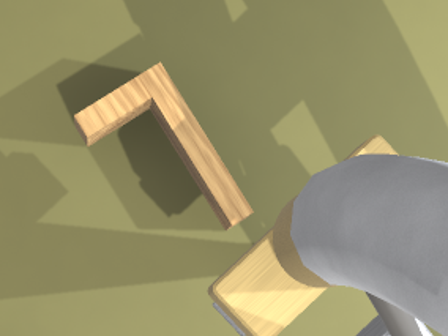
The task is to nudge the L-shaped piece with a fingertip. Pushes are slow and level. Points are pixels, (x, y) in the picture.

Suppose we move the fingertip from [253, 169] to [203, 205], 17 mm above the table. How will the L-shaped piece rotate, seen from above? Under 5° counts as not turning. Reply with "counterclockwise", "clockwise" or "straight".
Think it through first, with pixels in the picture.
In the picture, it goes mostly left.
The center of mass is at [169, 137].
The push's line passes below the center of mass.
Pushing left, below the center of mass, turns it clockwise.
Answer: clockwise
